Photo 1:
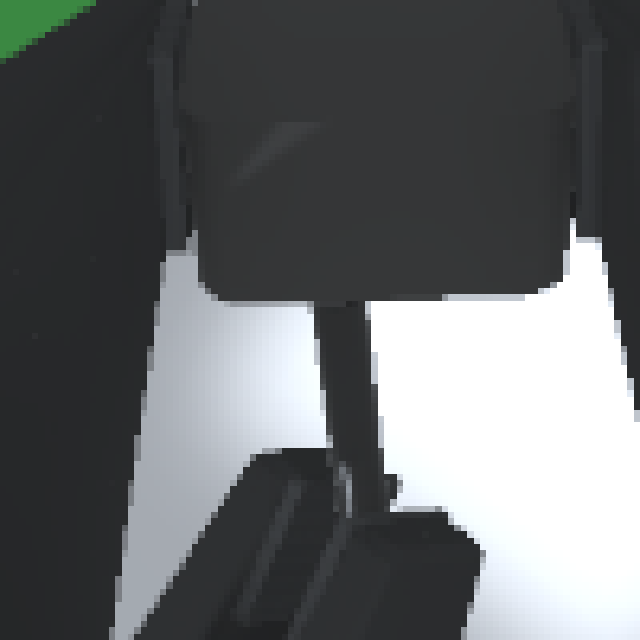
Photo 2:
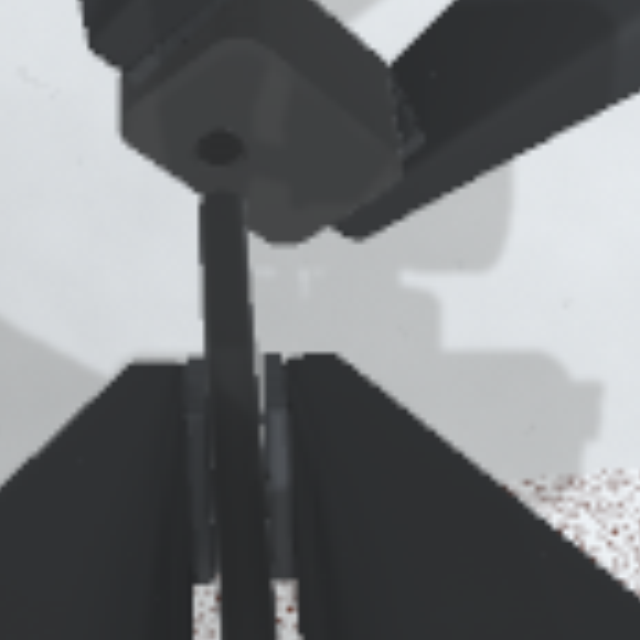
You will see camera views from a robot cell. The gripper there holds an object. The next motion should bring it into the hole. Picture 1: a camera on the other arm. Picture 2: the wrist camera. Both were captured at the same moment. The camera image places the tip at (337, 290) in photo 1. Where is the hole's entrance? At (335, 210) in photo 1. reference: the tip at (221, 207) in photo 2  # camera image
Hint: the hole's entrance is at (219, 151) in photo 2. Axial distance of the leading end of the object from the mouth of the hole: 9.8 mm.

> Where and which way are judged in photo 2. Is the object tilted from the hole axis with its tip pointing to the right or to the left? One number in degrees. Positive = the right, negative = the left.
-1.1
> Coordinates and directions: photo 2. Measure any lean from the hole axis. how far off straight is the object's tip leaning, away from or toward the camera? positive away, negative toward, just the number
-2.3°
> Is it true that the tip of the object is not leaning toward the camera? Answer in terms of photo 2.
No
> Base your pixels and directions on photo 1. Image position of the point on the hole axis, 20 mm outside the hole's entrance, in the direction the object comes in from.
(343, 366)
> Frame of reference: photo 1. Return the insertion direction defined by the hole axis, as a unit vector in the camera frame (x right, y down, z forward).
[0.00, -0.81, -0.59]
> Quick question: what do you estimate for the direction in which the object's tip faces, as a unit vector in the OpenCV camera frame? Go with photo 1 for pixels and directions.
[-0.04, -0.80, -0.60]
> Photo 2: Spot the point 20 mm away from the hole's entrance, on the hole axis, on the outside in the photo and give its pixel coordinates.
(223, 271)
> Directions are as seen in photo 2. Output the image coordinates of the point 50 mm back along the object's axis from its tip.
(245, 583)
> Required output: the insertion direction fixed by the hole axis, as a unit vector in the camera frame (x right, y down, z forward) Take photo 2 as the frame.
[-0.06, -0.86, 0.50]
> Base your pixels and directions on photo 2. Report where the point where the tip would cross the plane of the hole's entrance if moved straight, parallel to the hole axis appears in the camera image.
(219, 151)
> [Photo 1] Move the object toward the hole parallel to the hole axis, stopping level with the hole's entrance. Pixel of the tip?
(333, 210)
